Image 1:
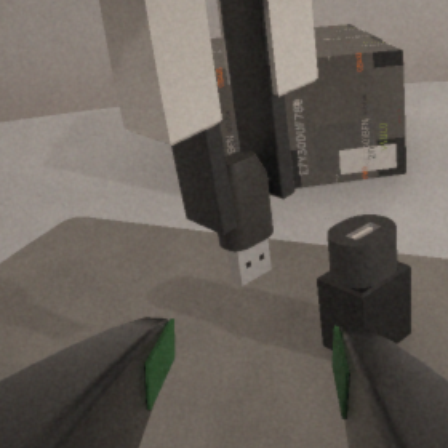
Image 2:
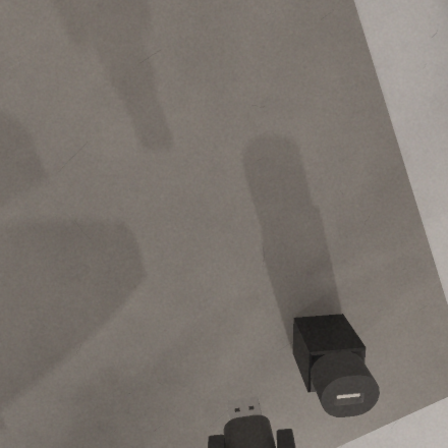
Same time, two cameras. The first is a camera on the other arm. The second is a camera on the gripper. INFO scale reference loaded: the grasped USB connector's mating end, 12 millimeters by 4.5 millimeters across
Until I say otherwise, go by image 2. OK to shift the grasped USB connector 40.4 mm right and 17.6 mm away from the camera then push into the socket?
No. Twist the grasped USB connector 3° clockwise, as seen from its tail end. Then make that move, and guide it straight in.
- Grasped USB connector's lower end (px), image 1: (252, 275)
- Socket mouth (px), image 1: (363, 231)
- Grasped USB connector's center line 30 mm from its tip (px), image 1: (238, 179)
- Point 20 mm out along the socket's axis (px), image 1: (360, 174)
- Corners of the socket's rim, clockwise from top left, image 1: (345, 236), (370, 222), (381, 226), (356, 240)
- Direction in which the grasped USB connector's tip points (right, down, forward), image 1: [0.05, 0.90, 0.43]
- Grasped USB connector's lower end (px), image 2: (242, 402)
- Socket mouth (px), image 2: (349, 399)
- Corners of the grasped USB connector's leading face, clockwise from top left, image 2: (227, 400), (257, 395), (258, 405), (228, 409)
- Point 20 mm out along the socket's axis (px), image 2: (369, 439)
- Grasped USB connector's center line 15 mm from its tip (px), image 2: (248, 433)
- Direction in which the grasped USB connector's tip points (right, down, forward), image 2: [-0.12, -0.26, 0.96]
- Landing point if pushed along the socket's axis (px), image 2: (242, 399)
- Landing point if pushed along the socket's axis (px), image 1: (253, 280)
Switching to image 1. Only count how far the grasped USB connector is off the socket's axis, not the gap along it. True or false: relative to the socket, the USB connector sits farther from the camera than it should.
False
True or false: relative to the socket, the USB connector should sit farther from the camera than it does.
True
